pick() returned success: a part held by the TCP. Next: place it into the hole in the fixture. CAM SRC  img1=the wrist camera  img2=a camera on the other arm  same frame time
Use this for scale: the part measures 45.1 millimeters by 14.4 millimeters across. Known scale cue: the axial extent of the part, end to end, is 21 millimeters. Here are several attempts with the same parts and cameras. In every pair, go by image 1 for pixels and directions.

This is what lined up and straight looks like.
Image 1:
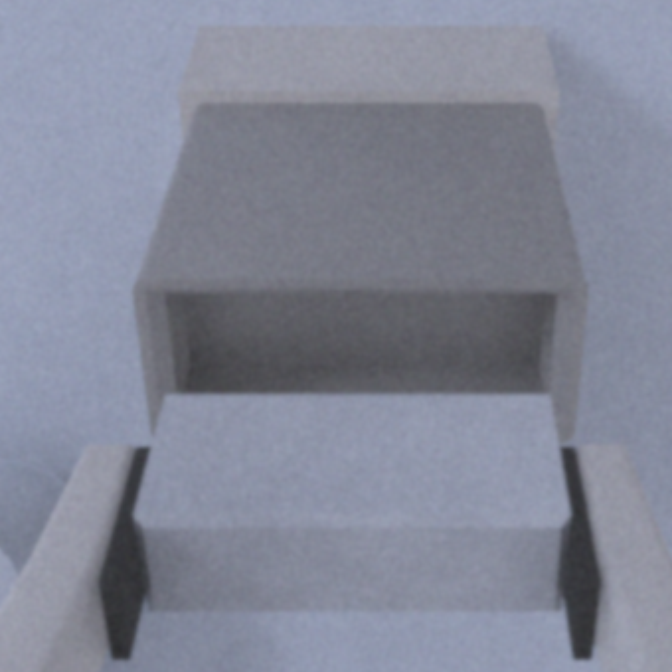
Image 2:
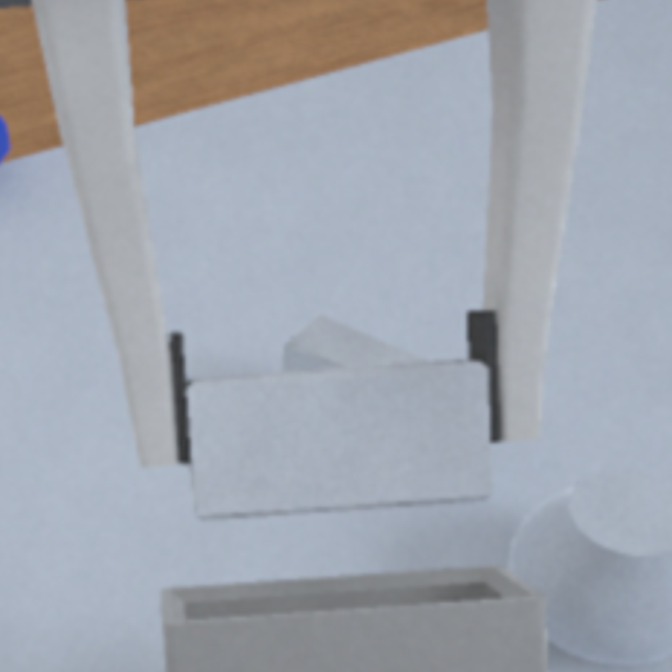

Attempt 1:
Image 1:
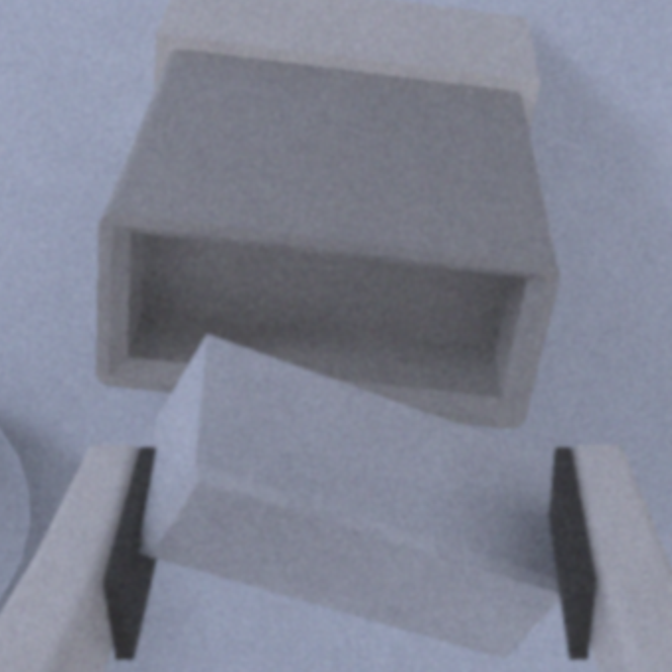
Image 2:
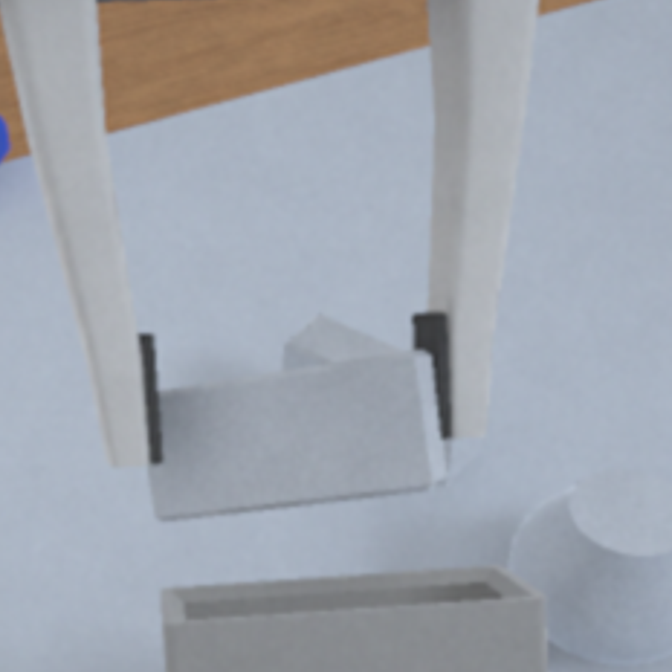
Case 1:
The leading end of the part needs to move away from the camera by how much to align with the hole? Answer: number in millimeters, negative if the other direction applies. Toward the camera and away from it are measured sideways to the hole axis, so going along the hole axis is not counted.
-4.8

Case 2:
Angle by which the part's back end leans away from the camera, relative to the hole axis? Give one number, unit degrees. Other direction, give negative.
4

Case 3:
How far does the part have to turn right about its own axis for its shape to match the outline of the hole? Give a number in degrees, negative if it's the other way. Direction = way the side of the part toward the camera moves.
-21

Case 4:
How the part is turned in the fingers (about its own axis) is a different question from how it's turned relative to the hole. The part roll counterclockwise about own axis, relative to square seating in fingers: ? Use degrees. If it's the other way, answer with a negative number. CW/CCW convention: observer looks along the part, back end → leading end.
-29

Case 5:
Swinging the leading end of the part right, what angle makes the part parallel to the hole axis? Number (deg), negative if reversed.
4

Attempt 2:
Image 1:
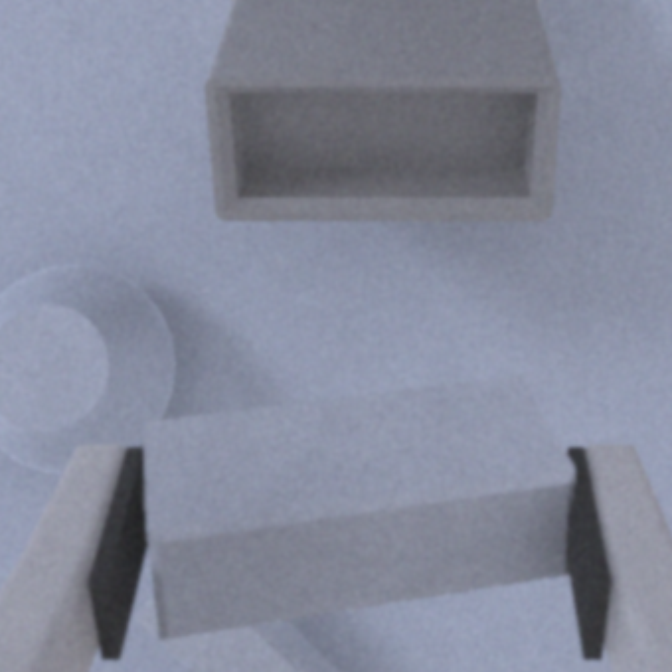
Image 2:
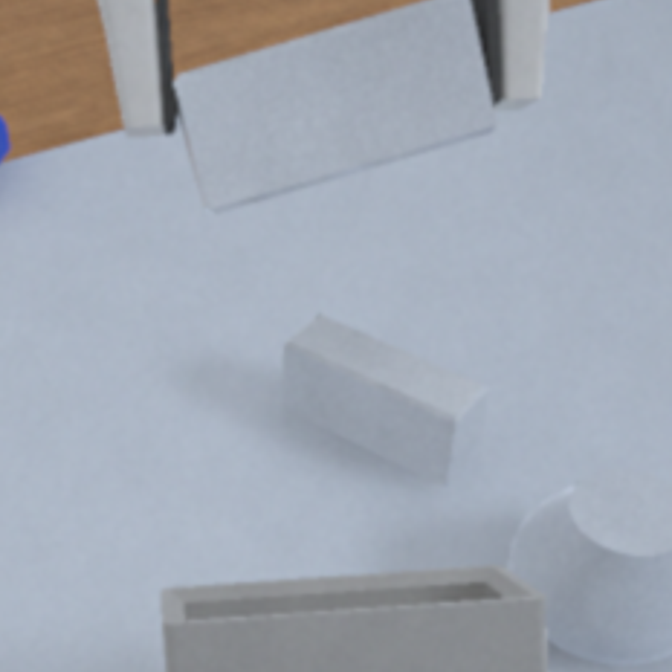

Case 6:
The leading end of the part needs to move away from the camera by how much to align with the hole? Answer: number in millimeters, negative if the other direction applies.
-6.0

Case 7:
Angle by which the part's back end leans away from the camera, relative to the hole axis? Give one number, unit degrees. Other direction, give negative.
-7

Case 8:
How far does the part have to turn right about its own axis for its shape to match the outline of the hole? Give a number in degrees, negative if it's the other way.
0

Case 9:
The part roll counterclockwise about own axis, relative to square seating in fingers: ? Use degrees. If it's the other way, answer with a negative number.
1

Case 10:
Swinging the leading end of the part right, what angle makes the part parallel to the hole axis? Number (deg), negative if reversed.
12

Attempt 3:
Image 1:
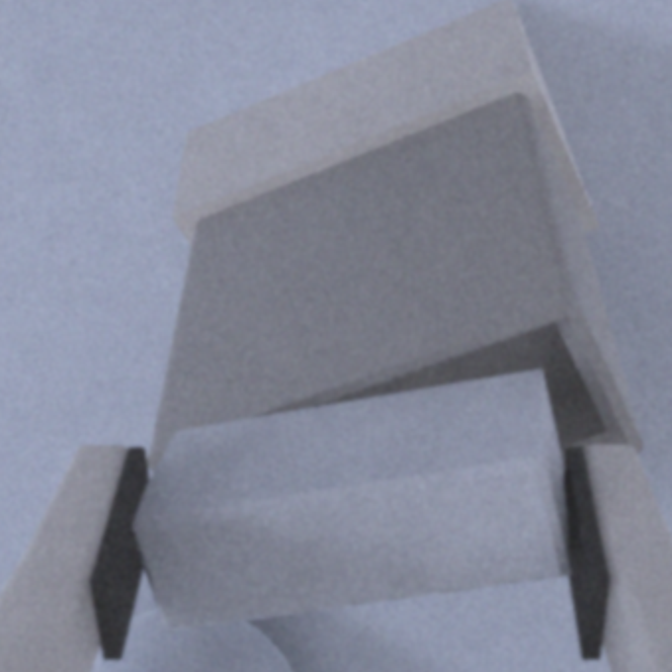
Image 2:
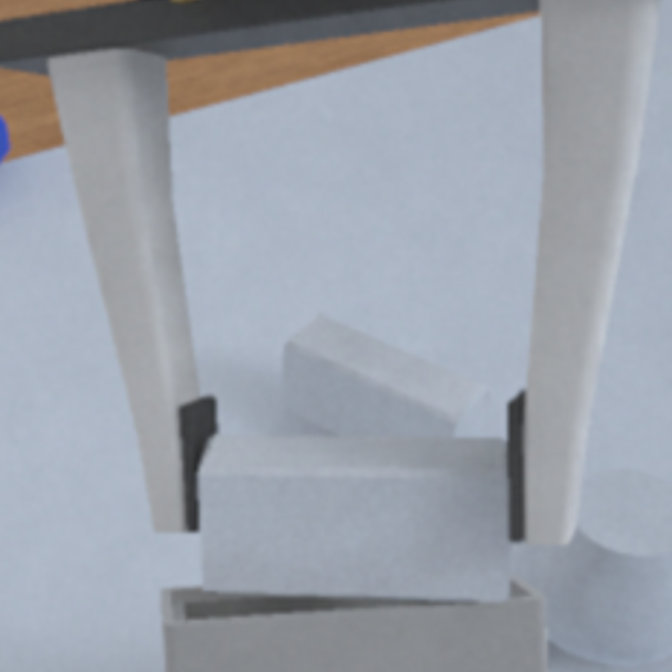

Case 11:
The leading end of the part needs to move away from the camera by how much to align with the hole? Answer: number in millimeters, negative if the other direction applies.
4.4

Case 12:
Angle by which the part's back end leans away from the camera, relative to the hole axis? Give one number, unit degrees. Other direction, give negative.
-15

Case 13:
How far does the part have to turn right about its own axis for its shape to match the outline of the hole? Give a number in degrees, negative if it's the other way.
-10

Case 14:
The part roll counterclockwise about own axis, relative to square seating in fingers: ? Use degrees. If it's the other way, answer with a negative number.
14

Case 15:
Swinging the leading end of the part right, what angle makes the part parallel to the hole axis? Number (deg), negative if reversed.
-7
